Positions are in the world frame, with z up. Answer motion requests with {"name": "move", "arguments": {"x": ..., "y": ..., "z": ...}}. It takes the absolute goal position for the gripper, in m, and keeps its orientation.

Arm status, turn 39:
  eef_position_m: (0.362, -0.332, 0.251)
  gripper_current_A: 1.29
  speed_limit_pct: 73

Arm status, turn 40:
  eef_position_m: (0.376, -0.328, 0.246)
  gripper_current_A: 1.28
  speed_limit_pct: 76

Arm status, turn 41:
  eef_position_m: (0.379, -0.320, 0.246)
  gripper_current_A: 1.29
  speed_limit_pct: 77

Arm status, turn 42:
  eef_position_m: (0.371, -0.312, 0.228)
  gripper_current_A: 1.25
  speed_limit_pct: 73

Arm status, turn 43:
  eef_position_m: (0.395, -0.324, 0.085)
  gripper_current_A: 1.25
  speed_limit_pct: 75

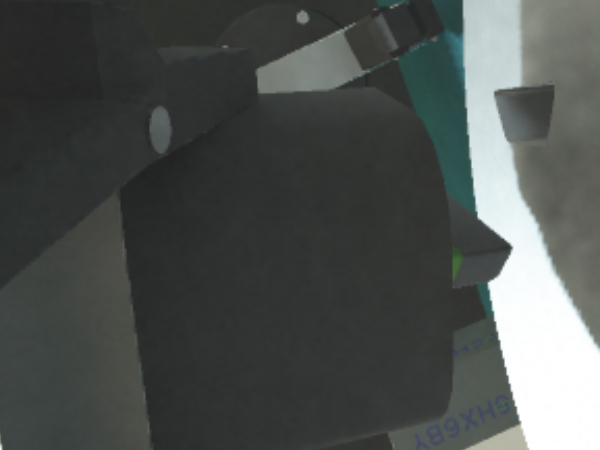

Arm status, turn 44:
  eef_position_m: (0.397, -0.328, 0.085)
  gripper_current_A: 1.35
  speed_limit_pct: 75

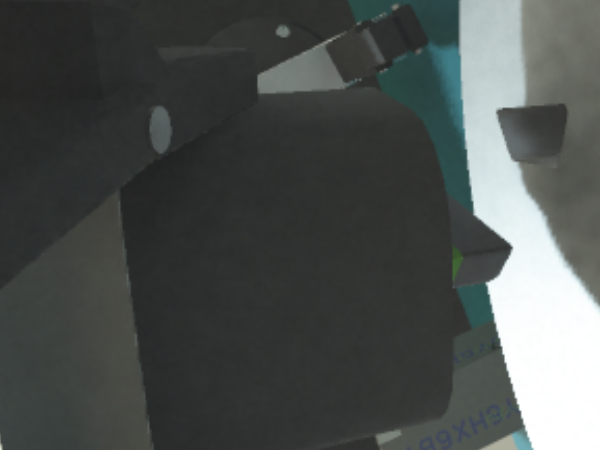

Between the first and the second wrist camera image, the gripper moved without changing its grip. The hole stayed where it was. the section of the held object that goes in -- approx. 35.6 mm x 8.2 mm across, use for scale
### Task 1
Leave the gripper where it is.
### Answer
{"name": "move", "arguments": {"x": 0.397, "y": -0.328, "z": 0.085}}
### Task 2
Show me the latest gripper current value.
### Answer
1.35 A
